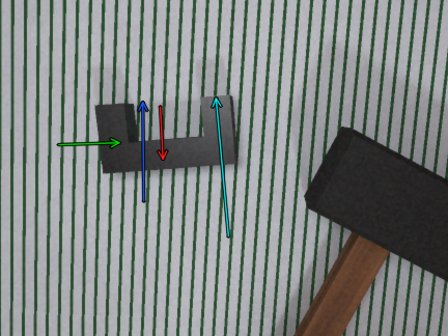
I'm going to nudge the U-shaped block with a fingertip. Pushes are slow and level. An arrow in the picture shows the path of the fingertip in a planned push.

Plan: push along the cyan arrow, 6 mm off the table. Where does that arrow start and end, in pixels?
From (228, 236) to (216, 98)

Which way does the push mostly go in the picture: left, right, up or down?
up

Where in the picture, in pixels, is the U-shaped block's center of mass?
(170, 141)

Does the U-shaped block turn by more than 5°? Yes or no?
Yes
